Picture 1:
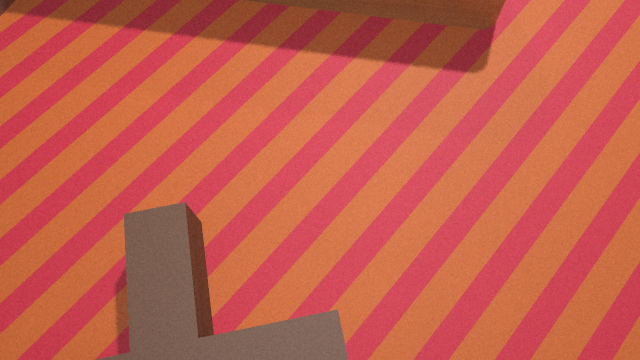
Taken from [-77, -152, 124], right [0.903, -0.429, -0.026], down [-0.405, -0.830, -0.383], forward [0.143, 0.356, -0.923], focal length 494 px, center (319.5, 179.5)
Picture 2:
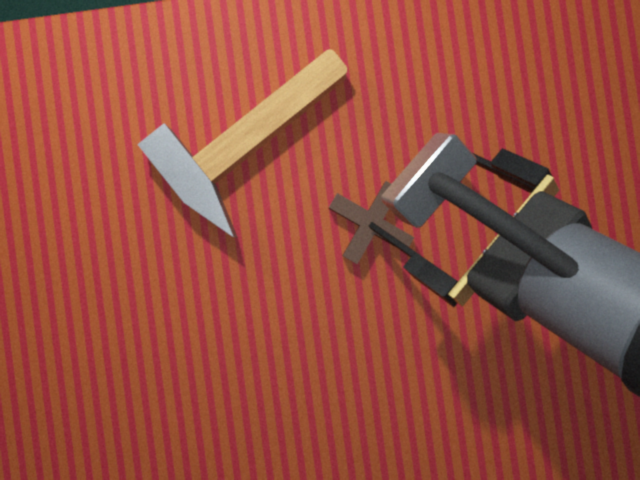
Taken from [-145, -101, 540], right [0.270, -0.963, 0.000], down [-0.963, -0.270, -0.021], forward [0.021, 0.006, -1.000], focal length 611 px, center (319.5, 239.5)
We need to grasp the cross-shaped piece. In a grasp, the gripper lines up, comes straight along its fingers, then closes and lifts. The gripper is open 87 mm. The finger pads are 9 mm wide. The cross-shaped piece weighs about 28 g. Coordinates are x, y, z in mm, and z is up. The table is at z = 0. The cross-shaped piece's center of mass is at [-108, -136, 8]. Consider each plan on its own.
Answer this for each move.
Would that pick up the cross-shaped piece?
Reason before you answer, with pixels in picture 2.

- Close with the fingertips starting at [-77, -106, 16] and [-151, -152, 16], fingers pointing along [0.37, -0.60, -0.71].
Open fingertips: [347, 177] and [376, 275]
Their height above the table: 16 mm
Way in: clear.
The fingers overlap it by 4 mm from their tips.
They meet a corner or a slope.
That's too steep for friction to hold.
Answer: No.

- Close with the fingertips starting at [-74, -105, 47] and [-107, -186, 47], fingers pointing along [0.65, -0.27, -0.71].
Open fingertips: [349, 169] and [434, 235]
Their height above the table: 47 mm
Way in: clear.
Between the pads: nothing. They close 39 mm to the side of it.
Answer: No.

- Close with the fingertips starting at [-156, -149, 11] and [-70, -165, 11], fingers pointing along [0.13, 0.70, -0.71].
Open fingertips: [370, 280] and [414, 189]
Their height above the table: 11 mm
Way in: clear.
The fingers overlap it by 11 mm from their tips.
Width at the pads: 14 mm
Once gripped, the pads press on it head-on.
Weight: about 28 g
Center of mass: [370, 222]
The pads can hold that.
Answer: Yes.

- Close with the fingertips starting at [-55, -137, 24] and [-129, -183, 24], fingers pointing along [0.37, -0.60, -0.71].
Open fingertips: [390, 161] and [419, 260]
Their height above the table: 24 mm
Way in: clear.
Between the pads: nothing. They close 8 mm to the side of it.
Answer: No.
